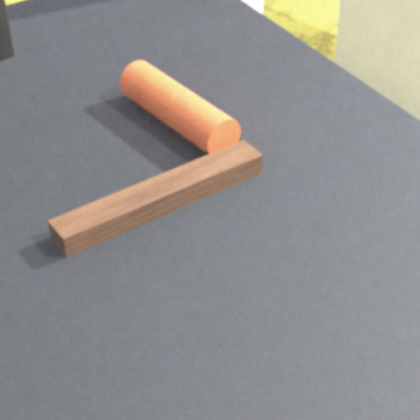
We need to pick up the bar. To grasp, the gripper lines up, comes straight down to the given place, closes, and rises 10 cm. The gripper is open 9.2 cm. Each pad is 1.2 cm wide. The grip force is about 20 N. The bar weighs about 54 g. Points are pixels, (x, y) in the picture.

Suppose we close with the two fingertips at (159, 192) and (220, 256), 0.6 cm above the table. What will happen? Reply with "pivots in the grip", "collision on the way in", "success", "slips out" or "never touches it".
collision on the way in
